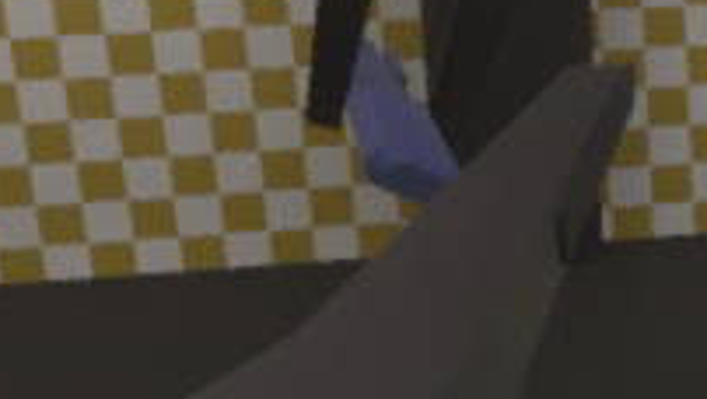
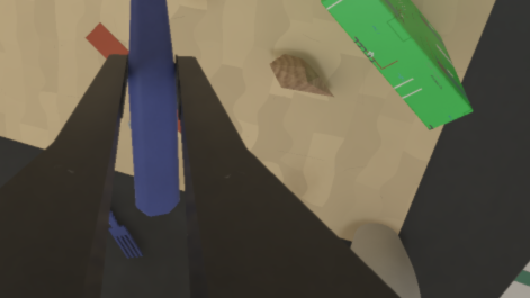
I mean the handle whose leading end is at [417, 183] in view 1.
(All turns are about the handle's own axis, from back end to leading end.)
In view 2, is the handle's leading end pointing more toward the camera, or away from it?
away
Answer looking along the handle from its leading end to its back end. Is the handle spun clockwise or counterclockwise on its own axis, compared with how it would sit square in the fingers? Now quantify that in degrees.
14 deg clockwise
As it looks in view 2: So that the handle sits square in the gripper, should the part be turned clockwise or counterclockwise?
clockwise
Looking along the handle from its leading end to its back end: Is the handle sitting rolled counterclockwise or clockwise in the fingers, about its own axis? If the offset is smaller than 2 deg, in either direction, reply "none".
clockwise
